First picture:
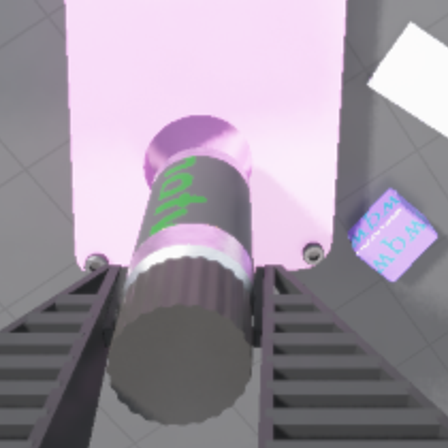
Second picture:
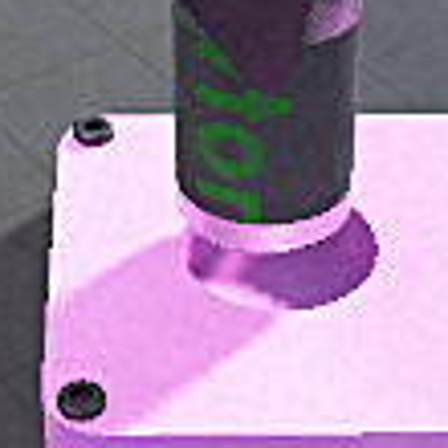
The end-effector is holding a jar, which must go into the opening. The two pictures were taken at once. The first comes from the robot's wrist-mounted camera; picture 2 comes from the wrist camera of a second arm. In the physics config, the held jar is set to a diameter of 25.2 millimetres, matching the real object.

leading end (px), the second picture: (263, 210)
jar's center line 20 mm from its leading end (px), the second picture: (265, 91)
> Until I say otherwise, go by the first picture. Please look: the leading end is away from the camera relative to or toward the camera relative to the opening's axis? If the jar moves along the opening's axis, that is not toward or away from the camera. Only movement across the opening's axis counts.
away
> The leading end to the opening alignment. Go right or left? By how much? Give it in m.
left, 0.0009 m
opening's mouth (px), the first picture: (198, 165)
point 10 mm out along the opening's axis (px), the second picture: (282, 191)
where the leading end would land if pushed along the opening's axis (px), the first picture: (202, 174)
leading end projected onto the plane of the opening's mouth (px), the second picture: (261, 248)
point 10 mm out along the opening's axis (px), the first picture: (198, 184)
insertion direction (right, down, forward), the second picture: [0.01, 0.75, 0.66]
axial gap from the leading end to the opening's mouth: 0.0073 m
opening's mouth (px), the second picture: (279, 244)
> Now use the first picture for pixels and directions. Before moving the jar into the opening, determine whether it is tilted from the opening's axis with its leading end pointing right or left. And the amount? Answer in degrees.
right, 4 deg
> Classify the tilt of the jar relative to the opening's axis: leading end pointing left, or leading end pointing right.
right
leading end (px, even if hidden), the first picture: (201, 188)
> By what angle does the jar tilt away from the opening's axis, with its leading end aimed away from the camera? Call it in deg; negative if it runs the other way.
-1
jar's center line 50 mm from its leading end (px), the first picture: (183, 344)
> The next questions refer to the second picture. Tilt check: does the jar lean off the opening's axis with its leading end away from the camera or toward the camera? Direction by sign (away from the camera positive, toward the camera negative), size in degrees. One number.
-3
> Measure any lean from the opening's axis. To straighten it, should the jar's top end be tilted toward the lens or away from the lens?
Toward the lens, 3 degrees.
